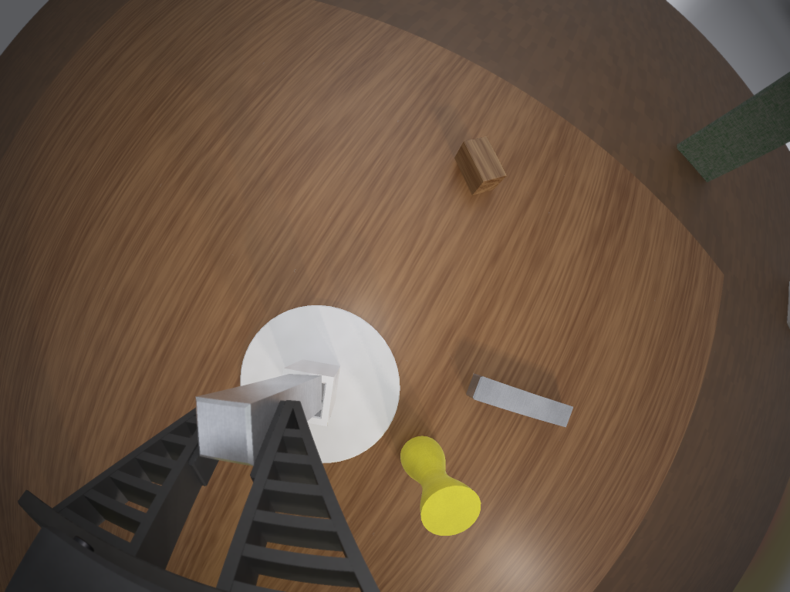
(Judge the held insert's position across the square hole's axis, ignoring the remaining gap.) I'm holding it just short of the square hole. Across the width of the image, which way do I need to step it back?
To the left.

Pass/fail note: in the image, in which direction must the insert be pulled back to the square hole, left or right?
Left

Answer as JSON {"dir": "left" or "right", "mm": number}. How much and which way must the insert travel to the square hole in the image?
{"dir": "left", "mm": 1}

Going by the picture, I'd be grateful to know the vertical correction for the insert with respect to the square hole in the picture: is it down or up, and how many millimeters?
Down, 4 mm

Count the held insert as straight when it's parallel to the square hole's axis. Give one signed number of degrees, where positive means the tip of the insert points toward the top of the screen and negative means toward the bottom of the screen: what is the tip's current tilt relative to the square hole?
-2

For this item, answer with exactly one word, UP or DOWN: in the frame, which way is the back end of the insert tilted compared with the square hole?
UP

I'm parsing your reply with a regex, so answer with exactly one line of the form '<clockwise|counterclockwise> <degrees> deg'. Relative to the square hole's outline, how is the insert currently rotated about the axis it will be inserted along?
counterclockwise 9 deg

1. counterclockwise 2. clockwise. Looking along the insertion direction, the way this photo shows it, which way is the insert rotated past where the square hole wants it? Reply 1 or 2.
1

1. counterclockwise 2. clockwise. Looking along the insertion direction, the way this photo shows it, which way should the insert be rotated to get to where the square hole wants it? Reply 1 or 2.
2

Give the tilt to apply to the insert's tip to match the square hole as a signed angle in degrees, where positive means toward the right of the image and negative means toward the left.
-6°
